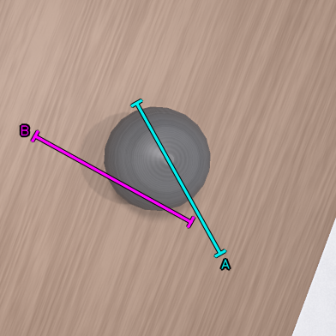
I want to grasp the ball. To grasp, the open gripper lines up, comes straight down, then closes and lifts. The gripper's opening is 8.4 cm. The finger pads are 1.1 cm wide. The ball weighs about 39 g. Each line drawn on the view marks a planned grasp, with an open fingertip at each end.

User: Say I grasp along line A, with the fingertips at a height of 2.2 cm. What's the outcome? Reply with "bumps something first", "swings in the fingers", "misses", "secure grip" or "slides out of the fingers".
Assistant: secure grip
